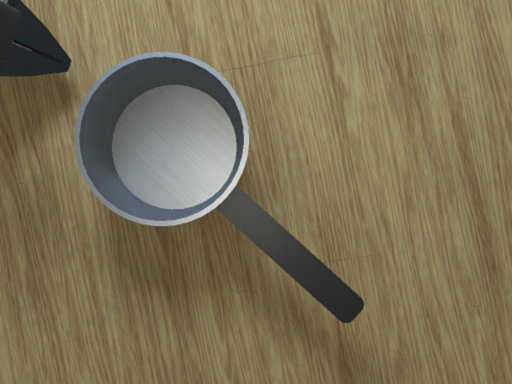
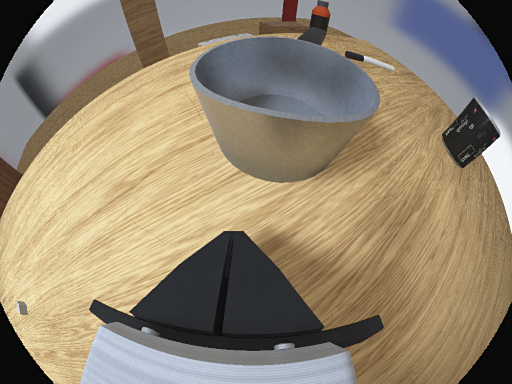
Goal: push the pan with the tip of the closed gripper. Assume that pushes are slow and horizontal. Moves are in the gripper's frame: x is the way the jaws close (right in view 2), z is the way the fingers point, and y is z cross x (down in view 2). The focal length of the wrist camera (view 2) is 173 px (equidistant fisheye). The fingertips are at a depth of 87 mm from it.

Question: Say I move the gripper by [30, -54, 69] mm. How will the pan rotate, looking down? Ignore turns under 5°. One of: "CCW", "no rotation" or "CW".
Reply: no rotation
